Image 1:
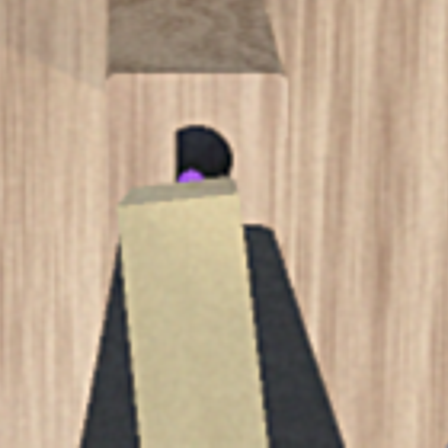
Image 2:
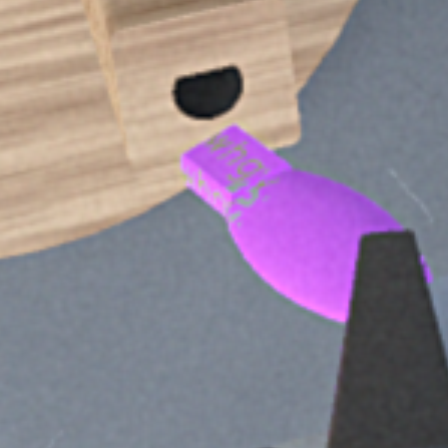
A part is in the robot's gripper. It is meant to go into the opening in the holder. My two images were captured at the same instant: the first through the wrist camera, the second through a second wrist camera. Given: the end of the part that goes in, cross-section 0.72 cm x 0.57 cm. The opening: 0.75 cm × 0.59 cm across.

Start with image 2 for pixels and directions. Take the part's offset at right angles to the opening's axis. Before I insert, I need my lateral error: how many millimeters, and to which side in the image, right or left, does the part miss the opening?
2 mm, left
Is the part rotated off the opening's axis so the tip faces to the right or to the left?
Left
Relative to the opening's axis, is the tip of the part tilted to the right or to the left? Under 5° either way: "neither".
Left
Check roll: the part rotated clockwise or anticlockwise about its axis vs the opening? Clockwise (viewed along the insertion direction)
Anticlockwise
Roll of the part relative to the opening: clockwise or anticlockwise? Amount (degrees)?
6° anticlockwise
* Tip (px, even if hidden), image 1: (198, 230)
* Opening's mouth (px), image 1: (195, 160)
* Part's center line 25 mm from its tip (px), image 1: (197, 254)
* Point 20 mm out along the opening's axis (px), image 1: (205, 247)
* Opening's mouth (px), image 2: (208, 88)
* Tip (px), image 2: (212, 155)
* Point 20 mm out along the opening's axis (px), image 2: (252, 201)
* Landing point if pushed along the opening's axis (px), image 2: (188, 91)
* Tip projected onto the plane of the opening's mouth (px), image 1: (193, 180)
